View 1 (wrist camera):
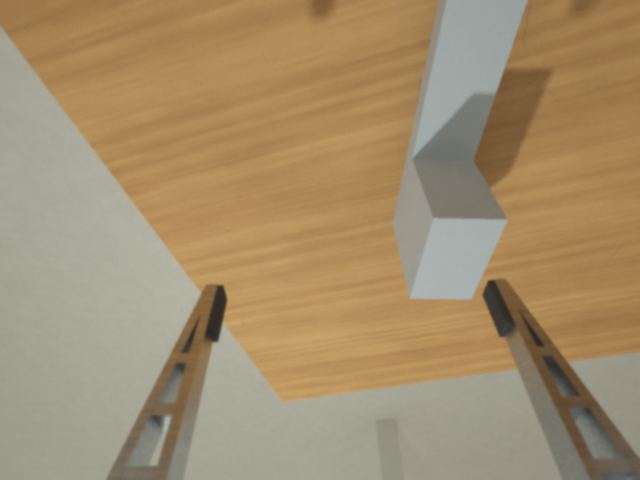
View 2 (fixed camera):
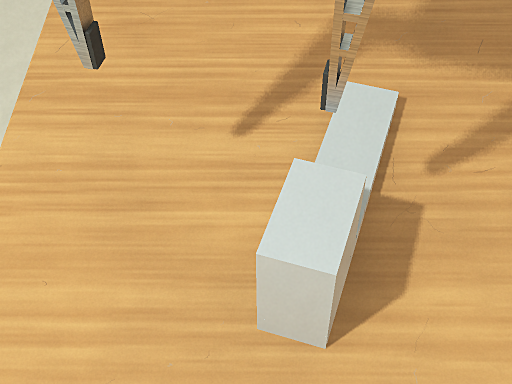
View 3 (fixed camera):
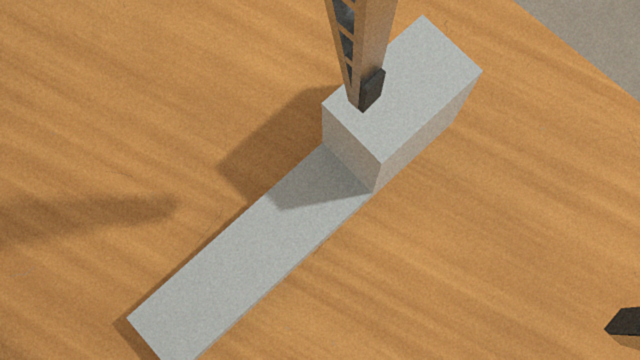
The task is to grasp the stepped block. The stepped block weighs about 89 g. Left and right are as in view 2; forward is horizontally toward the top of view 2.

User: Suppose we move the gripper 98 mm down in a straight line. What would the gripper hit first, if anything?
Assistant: The stepped block
